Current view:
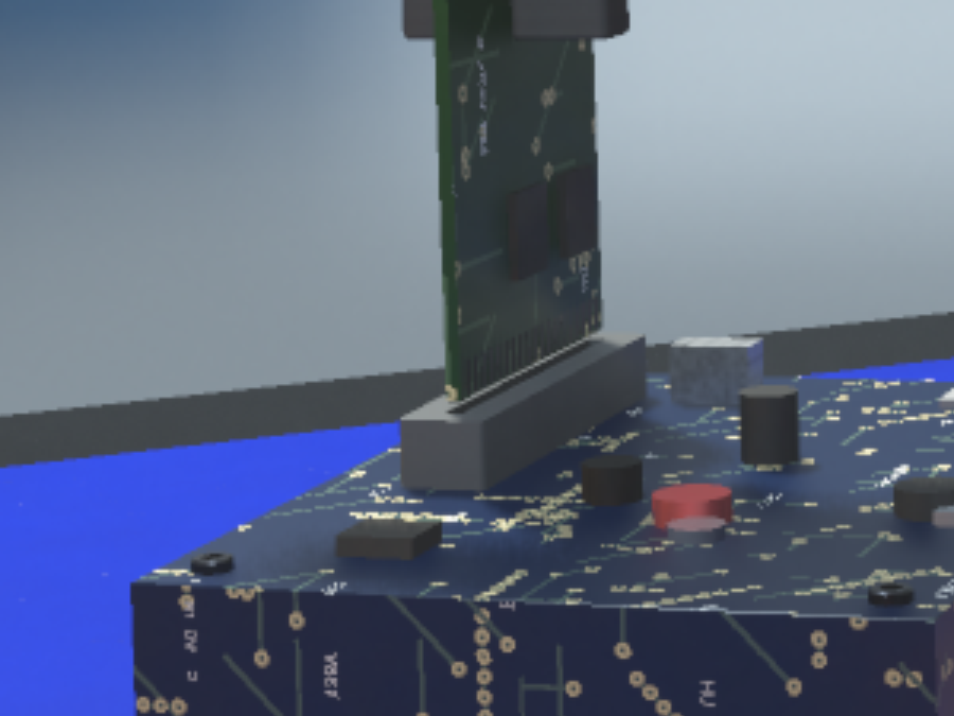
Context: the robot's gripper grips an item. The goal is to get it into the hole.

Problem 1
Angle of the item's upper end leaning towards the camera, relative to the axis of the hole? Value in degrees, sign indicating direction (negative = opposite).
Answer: 0
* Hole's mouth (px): (529, 373)
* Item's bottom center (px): (528, 364)
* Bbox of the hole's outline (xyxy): [444, 338, 605, 413]
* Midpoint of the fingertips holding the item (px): (516, 36)
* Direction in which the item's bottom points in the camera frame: [0.03, 1.00, 0.03]
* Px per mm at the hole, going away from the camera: 1.8
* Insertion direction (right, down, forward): [0.03, 1.00, 0.03]
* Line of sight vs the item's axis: 79°
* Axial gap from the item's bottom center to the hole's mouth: 1 mm
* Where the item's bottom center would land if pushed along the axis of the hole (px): (528, 374)
